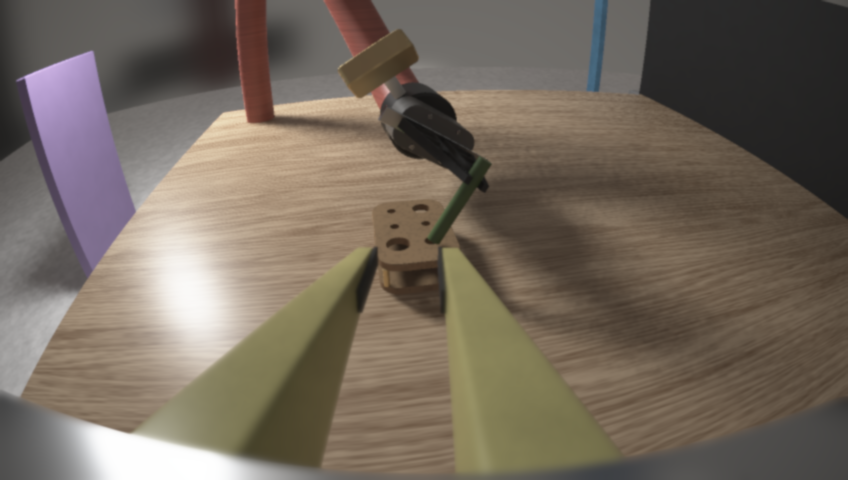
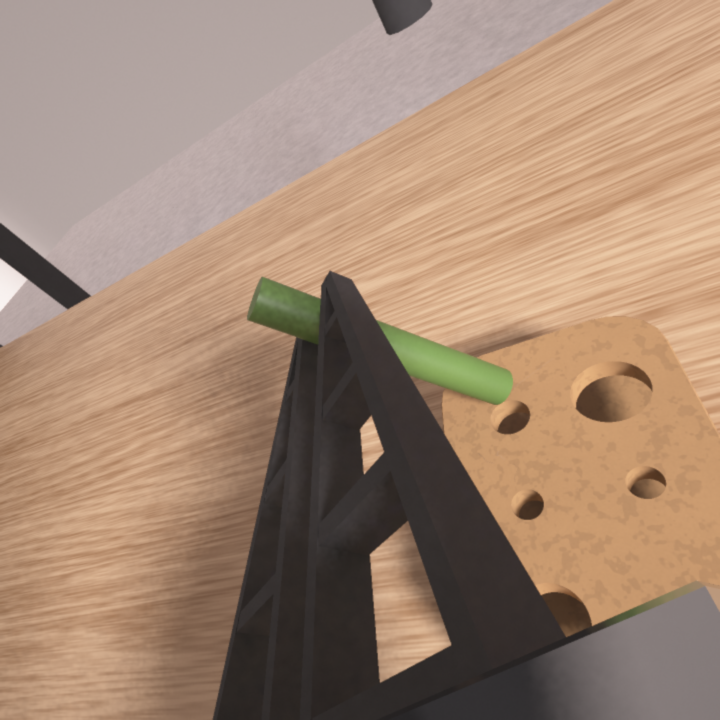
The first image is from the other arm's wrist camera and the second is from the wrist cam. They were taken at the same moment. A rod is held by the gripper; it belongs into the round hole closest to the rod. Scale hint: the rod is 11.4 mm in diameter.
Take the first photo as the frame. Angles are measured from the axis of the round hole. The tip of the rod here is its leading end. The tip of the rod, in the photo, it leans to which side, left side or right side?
left
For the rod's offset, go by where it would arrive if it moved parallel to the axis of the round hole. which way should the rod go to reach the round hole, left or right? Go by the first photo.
left
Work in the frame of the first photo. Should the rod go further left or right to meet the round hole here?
left
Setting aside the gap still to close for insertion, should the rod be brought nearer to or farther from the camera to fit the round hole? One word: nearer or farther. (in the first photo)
farther
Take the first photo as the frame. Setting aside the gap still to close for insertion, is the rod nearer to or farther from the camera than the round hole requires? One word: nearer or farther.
nearer
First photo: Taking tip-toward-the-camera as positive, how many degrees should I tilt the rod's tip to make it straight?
-10 degrees
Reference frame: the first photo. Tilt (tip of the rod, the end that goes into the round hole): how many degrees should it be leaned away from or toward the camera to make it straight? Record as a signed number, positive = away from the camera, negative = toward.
10°
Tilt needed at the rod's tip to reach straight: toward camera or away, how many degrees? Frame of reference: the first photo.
Away, 10°
